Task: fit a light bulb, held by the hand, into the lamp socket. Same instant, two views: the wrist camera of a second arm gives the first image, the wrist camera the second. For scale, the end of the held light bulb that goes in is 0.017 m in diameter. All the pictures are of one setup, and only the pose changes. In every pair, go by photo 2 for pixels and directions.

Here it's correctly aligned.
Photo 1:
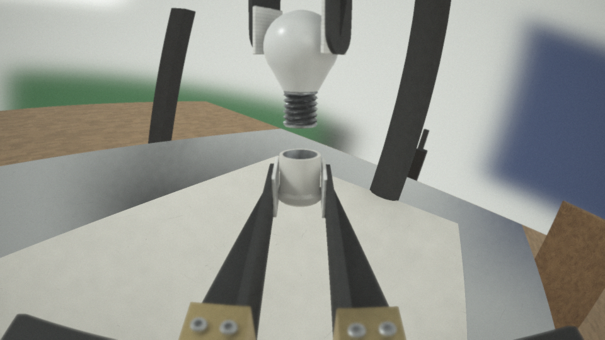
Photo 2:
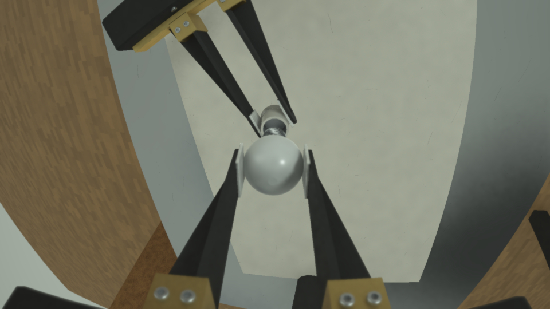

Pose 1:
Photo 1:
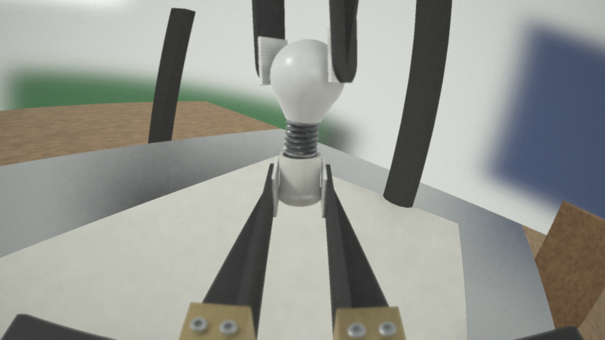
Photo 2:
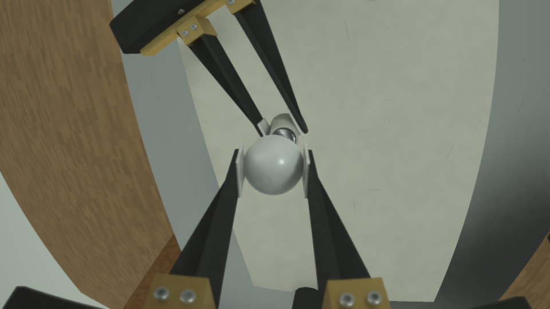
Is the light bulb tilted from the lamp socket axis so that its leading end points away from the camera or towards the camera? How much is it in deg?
Towards, 1 deg
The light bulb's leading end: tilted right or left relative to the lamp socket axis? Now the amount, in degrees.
Right, 5 deg
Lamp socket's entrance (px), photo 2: (283, 139)
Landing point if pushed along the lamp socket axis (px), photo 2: (283, 139)
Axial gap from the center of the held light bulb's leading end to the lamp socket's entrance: 0.9 mm

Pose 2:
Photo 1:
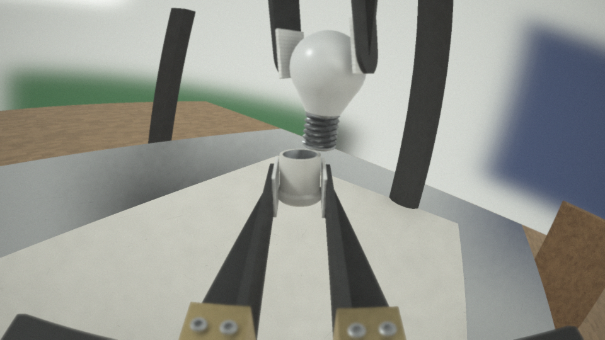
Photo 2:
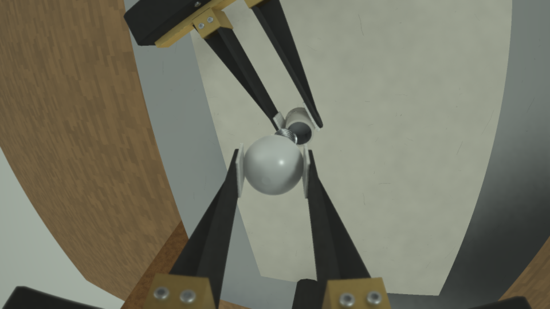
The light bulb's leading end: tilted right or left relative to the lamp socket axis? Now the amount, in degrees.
Right, 6 deg
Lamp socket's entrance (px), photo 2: (299, 133)
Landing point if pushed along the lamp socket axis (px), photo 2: (286, 136)
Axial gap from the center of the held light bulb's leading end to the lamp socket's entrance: 5.0 mm

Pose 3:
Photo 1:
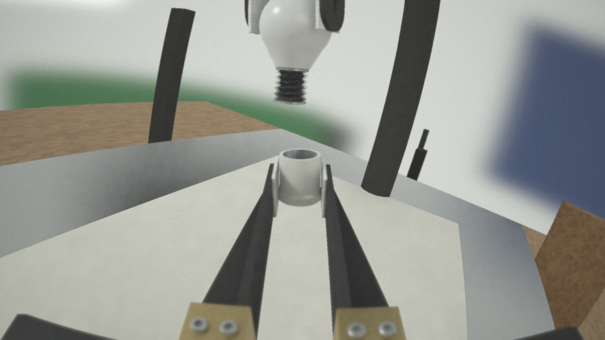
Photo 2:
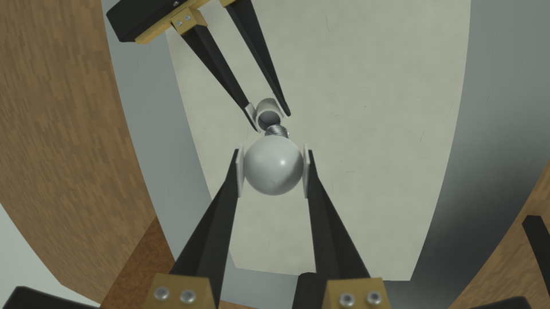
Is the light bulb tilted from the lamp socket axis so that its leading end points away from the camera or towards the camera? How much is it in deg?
Towards, 4 deg
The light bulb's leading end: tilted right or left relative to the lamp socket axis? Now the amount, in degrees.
Right, 2 deg
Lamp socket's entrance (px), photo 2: (269, 121)
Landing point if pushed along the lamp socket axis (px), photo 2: (277, 121)
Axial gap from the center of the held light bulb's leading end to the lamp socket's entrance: 25.3 mm

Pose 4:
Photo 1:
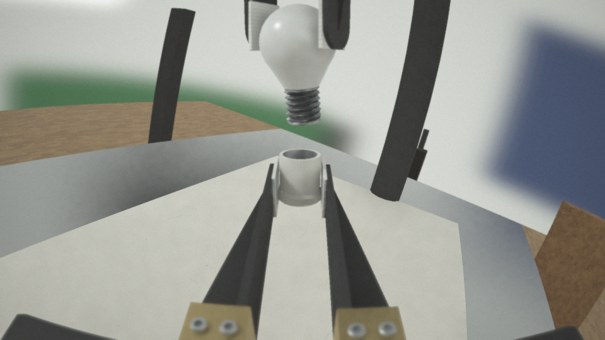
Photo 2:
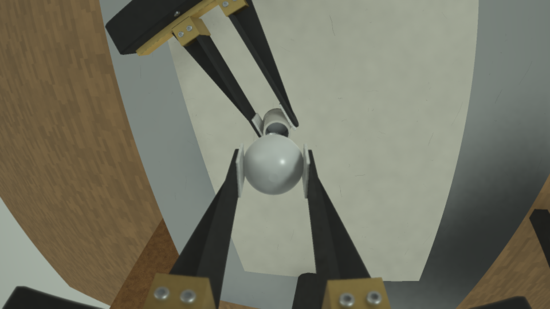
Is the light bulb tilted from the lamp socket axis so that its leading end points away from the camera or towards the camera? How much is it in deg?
Away, 7 deg
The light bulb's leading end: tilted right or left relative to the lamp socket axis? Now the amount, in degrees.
Left, 1 deg
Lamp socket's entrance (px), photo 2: (276, 133)
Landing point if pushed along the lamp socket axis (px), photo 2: (274, 133)
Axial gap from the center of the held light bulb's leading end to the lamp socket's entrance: 17.1 mm
